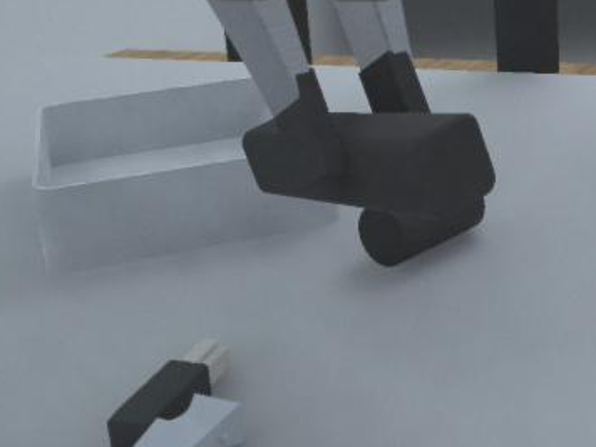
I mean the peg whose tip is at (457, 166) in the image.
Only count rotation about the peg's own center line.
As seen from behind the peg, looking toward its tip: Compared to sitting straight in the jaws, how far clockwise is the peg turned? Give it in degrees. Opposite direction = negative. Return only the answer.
12

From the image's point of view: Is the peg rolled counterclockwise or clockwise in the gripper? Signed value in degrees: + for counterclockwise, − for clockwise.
12

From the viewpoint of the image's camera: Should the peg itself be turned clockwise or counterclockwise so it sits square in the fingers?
clockwise

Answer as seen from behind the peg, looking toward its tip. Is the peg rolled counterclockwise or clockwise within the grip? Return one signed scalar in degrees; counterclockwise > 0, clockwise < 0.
-12
